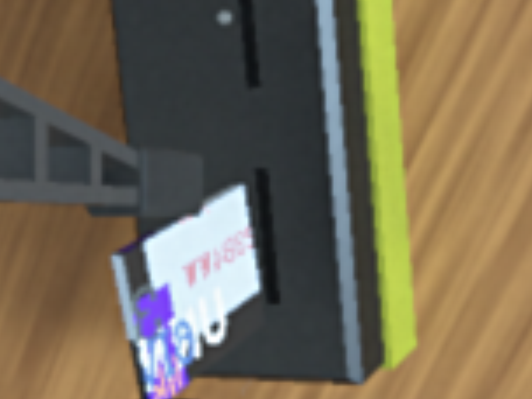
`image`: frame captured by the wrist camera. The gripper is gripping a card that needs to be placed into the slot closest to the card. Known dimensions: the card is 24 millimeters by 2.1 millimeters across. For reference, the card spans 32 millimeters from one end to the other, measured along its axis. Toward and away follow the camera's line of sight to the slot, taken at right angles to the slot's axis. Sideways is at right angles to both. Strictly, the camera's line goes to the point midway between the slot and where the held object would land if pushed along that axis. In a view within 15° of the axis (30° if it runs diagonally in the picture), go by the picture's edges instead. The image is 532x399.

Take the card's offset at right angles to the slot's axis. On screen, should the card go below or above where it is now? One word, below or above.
above

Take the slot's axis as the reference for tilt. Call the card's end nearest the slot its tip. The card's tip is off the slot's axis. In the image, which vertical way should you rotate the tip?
Down

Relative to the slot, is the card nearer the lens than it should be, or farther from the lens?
Nearer

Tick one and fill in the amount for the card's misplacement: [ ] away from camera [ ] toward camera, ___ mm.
Toward camera, 2.3 mm

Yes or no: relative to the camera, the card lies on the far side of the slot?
No

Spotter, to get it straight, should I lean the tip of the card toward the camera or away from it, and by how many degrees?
Away from the camera, 10°
